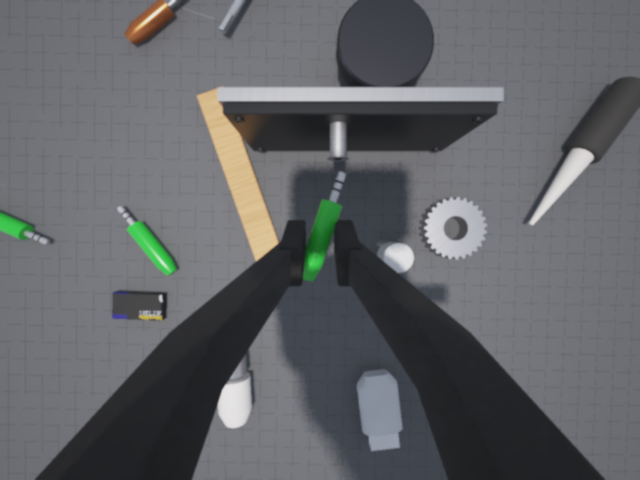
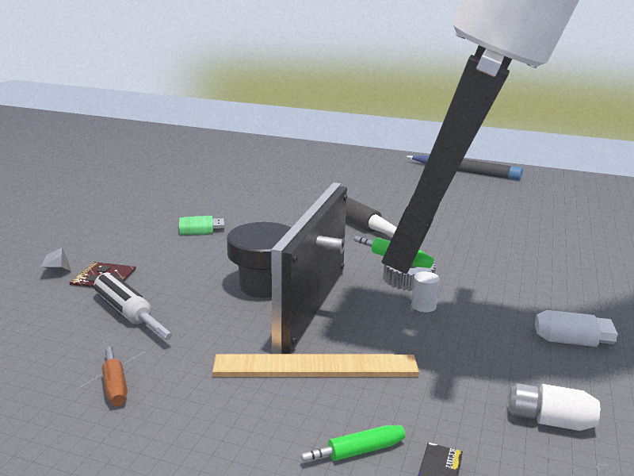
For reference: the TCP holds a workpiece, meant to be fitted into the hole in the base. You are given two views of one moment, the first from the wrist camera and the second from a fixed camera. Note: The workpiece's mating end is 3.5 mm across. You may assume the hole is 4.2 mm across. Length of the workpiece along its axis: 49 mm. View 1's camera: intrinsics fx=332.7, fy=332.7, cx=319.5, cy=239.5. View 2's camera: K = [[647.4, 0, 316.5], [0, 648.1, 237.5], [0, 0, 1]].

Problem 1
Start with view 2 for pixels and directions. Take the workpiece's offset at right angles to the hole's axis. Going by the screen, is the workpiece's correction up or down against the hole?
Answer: The correction is down on the screen.
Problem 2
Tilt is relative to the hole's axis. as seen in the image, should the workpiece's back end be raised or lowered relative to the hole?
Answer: it should be raised.
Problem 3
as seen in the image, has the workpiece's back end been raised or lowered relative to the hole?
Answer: it's been lowered.
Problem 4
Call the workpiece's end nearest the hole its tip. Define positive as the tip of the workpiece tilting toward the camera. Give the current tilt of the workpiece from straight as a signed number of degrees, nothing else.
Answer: -17
